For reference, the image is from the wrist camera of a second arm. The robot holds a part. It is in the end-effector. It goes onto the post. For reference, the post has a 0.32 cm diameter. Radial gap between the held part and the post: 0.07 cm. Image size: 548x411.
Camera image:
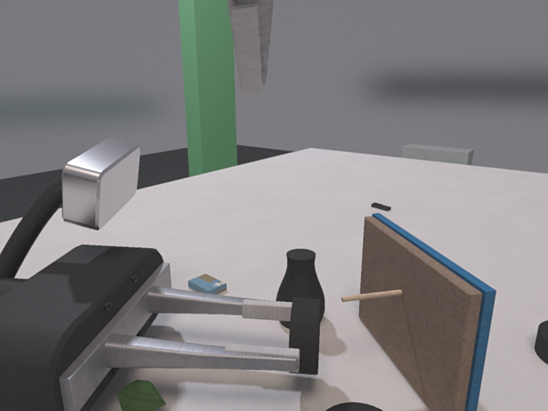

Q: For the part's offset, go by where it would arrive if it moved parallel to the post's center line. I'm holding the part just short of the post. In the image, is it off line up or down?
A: down

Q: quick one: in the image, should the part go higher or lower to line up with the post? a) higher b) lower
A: a

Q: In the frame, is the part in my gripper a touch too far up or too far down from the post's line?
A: down

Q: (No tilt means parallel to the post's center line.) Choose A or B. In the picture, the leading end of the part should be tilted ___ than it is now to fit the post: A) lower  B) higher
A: B

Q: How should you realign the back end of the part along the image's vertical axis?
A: Tilt it down

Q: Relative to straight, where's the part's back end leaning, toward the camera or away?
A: It's leaning away from the camera.

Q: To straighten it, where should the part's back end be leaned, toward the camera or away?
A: It should be leaned toward the camera.
